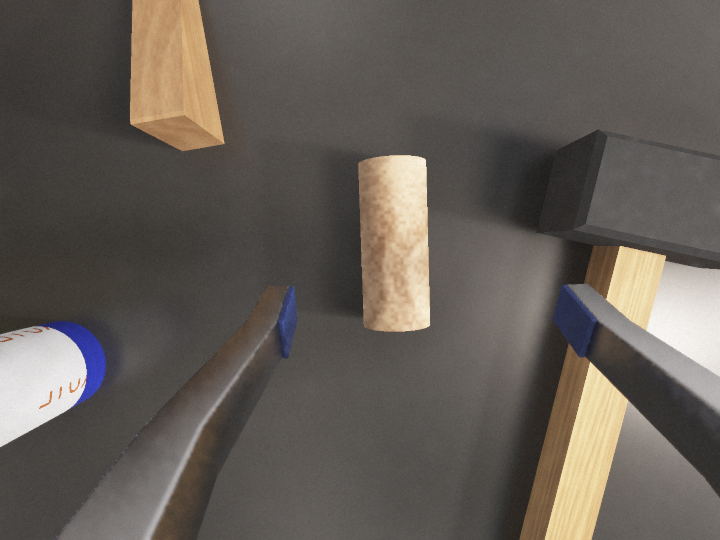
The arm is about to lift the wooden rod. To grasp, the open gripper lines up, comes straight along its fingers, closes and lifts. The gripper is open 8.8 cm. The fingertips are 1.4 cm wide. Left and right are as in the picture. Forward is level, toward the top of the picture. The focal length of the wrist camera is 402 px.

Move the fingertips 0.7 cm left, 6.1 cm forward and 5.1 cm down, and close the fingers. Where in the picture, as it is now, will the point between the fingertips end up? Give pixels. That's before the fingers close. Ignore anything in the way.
[394, 154]

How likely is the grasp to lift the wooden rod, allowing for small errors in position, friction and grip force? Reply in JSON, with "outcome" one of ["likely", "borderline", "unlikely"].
{"outcome": "borderline"}

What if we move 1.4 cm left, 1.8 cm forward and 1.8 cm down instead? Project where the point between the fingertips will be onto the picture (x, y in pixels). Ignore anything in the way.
[381, 250]

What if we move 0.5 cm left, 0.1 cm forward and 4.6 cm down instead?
[399, 286]

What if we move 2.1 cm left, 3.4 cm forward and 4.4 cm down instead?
[364, 213]

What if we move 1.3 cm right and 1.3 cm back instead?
[463, 341]
